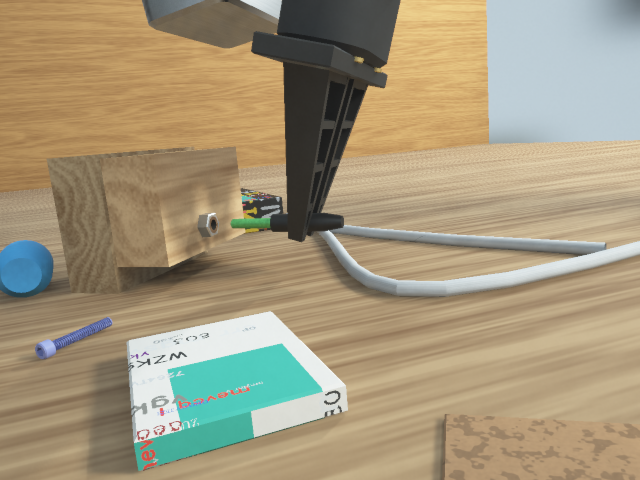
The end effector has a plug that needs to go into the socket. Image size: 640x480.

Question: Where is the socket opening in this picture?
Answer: [213, 224]
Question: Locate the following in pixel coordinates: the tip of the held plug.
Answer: [232, 223]
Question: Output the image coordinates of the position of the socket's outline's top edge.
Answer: [213, 219]
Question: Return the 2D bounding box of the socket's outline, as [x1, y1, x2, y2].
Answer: [210, 219, 216, 230]
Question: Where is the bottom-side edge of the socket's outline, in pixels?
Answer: [213, 230]
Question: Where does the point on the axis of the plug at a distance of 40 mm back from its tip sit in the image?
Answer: [326, 222]
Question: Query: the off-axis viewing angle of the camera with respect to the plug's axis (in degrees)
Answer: 63°
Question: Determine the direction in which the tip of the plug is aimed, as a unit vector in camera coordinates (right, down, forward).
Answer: [-0.96, 0.01, 0.29]
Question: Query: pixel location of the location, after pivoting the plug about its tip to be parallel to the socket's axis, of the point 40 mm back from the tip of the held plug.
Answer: [326, 220]
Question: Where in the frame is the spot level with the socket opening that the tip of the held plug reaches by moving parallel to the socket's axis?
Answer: [214, 224]
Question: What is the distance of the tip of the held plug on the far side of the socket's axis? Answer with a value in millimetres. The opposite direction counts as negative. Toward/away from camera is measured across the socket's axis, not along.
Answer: 0.9
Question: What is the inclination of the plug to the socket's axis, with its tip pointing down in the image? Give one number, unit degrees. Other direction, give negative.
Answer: -1
